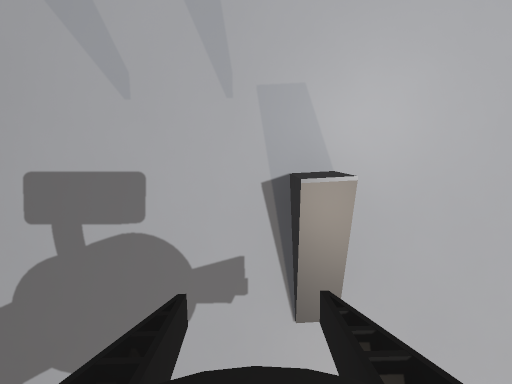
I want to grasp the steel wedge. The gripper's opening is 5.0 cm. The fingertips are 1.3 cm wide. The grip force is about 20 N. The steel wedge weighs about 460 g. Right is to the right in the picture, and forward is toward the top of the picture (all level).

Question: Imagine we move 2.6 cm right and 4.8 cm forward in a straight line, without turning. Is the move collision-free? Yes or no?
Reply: Yes
